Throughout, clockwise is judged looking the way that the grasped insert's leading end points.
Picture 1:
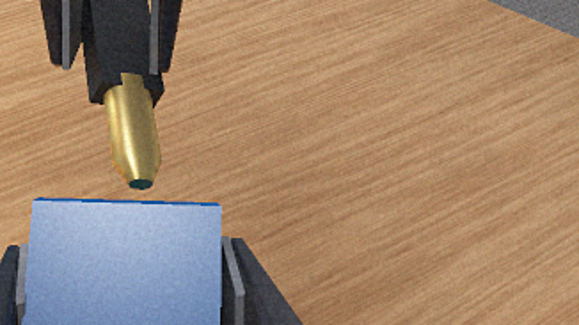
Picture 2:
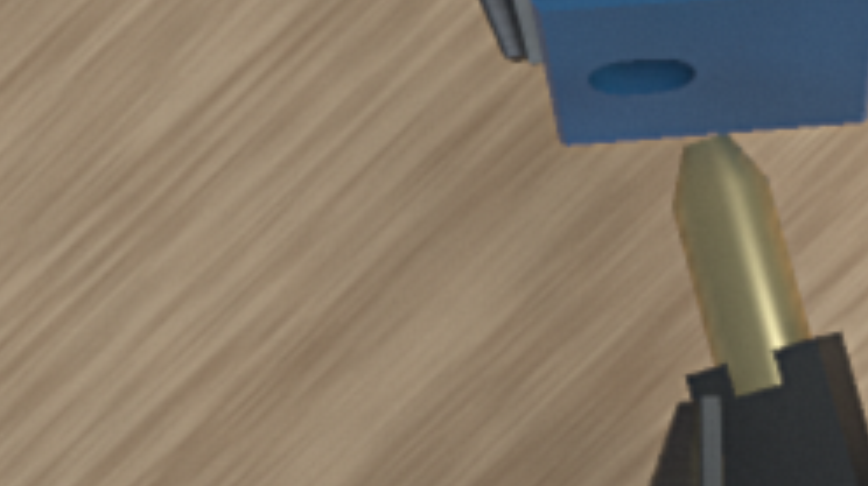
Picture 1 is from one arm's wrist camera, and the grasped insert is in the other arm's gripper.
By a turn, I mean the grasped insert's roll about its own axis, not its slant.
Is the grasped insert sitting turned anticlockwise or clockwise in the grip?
anticlockwise
